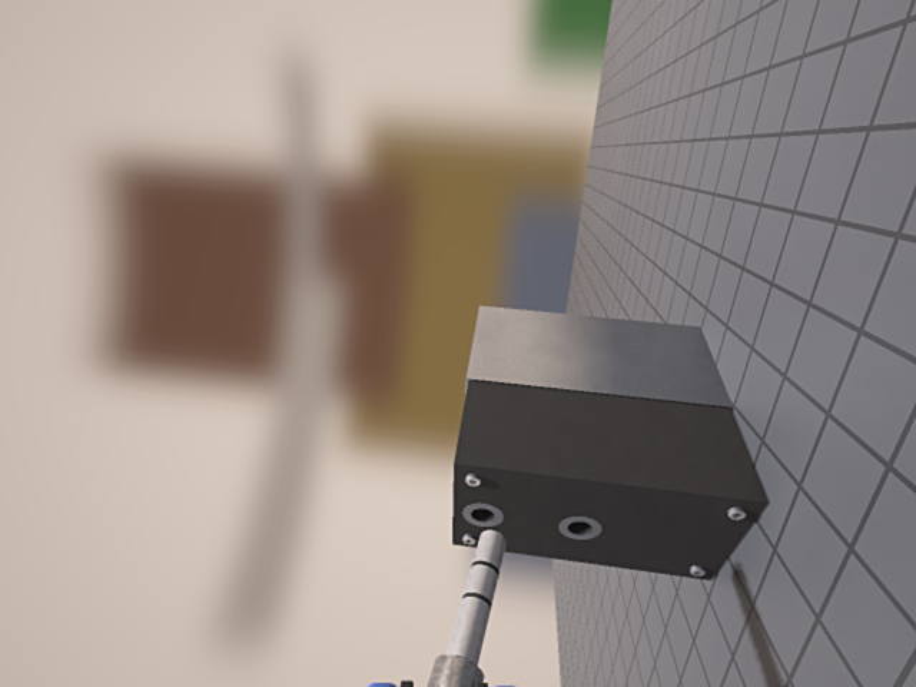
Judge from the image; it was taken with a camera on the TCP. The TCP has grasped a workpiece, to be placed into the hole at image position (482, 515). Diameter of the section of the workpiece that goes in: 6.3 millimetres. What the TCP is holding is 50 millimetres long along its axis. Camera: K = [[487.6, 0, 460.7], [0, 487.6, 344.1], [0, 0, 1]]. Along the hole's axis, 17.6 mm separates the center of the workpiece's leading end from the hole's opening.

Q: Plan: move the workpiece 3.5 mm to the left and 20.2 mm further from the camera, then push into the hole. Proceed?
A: No. Tilt the workpiece's tail end 8° to the right and 6° further from the camera, pivoting on its leading end. Then make that move, and push it straight in.
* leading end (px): (494, 536)
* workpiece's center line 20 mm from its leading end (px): (472, 617)
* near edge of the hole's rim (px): (483, 508)
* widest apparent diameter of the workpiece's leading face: 19 px
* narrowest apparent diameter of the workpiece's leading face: 11 px
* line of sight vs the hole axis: 58°
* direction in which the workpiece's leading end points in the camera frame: [0.27, -0.52, 0.81]
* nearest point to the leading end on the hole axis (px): (476, 574)
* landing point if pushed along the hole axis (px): (499, 474)
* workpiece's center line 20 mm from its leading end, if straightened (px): (486, 625)
